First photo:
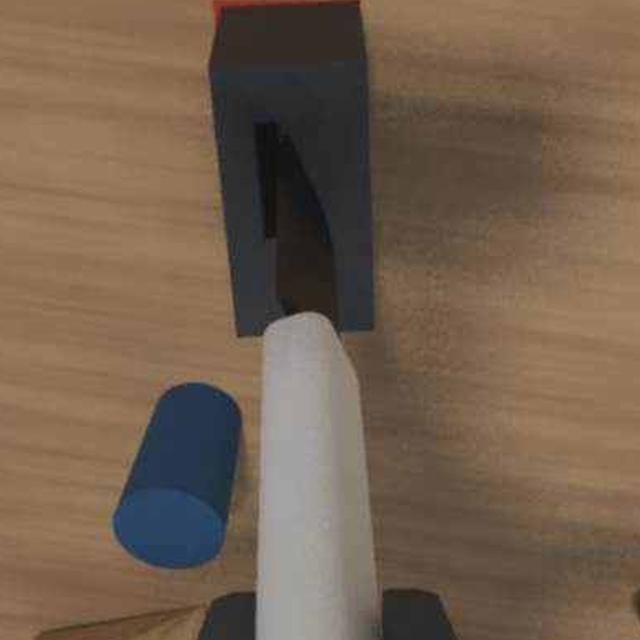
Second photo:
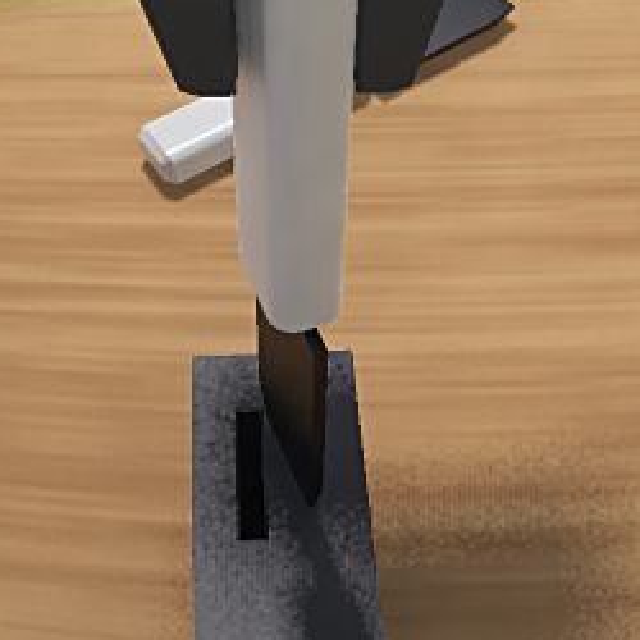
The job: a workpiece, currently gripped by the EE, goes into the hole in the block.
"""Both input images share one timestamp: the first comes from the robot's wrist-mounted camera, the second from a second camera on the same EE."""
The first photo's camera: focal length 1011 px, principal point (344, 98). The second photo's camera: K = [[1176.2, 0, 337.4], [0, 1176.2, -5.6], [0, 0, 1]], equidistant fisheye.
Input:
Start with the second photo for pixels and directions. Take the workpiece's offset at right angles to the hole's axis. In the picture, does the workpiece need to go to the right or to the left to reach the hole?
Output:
It needs to go to the left.

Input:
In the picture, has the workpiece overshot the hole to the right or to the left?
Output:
It has overshot to the right.

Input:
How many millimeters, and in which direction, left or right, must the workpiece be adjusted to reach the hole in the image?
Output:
5.9 mm, left

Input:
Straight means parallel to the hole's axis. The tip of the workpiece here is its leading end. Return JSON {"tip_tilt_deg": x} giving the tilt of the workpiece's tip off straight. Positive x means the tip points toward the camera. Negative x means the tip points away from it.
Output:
{"tip_tilt_deg": -2}

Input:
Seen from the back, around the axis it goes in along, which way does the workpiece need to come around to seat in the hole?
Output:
Clockwise

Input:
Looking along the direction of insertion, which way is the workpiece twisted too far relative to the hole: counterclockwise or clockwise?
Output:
counterclockwise

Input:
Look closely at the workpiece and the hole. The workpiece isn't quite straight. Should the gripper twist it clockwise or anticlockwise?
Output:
clockwise

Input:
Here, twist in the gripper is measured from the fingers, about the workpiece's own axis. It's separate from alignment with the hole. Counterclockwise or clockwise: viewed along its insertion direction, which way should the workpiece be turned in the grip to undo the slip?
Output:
It should be turned clockwise in the grip.

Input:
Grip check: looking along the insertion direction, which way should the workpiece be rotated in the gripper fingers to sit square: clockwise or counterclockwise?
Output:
Clockwise

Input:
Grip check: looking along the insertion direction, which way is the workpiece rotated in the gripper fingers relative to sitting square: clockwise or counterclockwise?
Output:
Counterclockwise

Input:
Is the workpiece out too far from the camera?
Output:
Yes

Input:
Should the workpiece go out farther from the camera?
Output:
No
